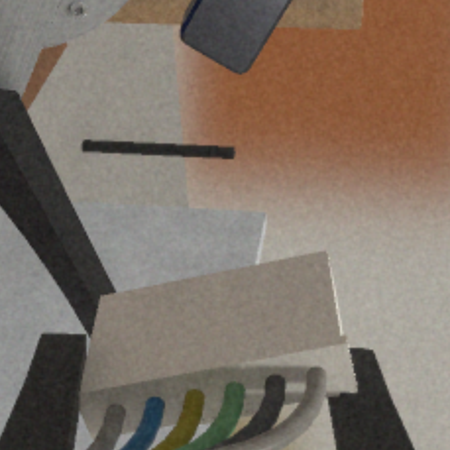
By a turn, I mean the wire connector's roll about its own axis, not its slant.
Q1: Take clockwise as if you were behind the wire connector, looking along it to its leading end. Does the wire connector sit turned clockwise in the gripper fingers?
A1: No

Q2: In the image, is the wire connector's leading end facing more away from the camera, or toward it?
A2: Away
